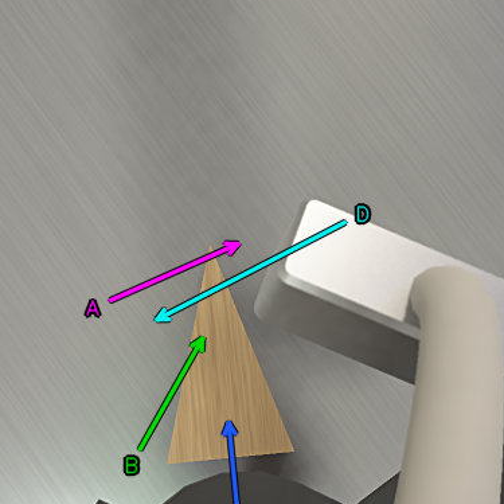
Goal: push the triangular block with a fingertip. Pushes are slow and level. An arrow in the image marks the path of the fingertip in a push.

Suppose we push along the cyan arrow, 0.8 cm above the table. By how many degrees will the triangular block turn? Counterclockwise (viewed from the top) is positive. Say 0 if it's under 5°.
41

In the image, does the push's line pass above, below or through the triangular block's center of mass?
Above it

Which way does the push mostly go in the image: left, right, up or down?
left

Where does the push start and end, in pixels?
From (344, 222) to (157, 319)
